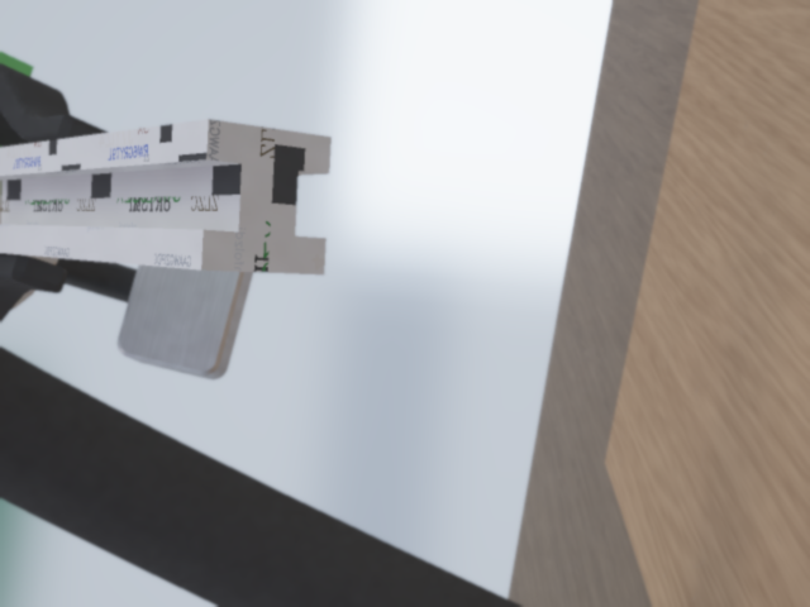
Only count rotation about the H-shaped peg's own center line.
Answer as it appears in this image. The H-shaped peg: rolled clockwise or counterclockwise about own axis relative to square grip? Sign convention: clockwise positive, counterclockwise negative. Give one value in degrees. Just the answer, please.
-16
